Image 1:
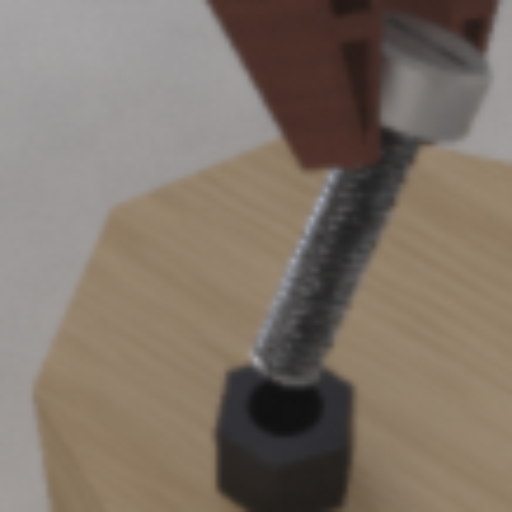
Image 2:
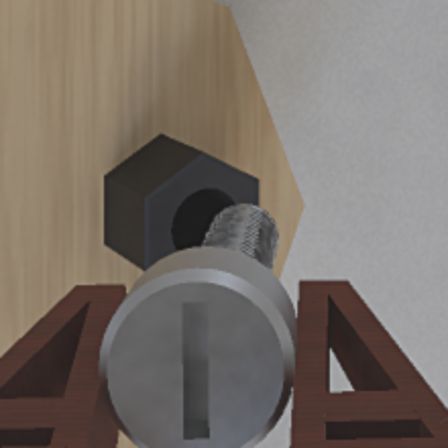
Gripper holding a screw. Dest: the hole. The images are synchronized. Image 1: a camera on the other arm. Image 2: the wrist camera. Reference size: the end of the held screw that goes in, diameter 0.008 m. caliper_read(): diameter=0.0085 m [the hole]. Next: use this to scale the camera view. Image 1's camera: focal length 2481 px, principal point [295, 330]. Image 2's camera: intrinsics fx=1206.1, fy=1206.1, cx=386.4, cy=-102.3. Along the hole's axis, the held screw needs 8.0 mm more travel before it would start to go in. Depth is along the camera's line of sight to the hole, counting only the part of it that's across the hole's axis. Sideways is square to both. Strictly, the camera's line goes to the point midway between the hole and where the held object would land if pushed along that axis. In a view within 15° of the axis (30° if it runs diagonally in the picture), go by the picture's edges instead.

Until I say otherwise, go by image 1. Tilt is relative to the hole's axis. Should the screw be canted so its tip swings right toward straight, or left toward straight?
Right

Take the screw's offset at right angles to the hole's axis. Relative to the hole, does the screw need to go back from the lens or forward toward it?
Back from the lens, 0.7 mm.

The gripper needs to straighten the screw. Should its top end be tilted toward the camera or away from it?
toward
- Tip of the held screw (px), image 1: [282, 367]
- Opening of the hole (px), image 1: [285, 405]
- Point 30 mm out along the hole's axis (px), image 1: [282, 229]
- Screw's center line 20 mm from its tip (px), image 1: [353, 209]
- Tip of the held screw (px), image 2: [243, 238]
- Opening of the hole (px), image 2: [205, 225]
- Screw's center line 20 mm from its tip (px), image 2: [223, 293]
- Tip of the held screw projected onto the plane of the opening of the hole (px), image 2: [210, 221]
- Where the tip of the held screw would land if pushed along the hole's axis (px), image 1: [283, 411]
